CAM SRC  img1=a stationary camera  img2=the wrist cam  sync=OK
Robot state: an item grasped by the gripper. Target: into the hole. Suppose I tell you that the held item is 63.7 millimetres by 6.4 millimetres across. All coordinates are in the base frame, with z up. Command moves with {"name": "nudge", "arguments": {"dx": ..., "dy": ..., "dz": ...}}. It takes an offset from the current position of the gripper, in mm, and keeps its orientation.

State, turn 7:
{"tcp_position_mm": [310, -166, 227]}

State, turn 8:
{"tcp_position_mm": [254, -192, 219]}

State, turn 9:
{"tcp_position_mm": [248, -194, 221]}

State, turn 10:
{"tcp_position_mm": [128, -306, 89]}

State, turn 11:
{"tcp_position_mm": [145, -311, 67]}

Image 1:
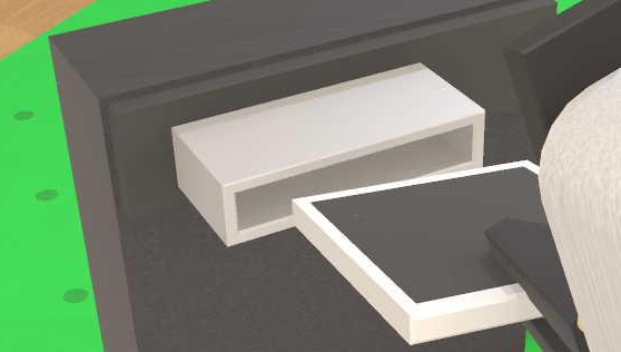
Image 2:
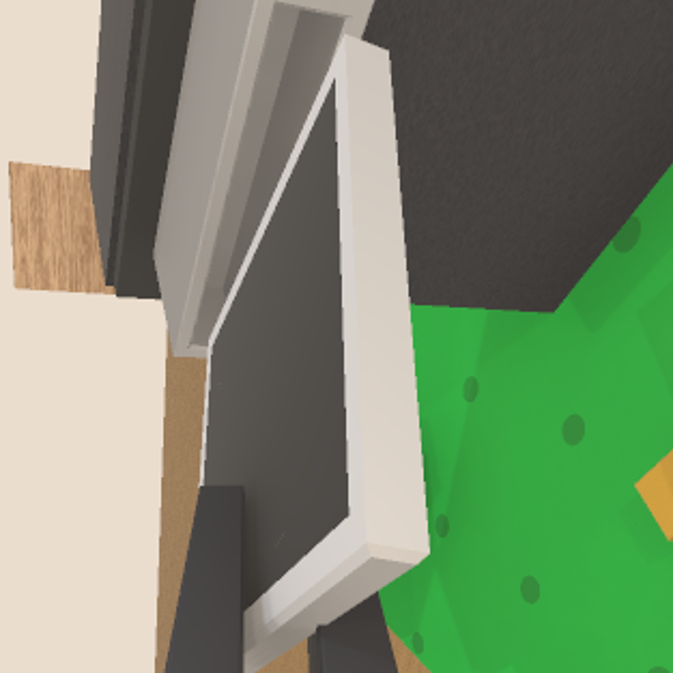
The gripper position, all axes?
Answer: [145, -311, 67]
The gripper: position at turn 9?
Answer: [248, -194, 221]
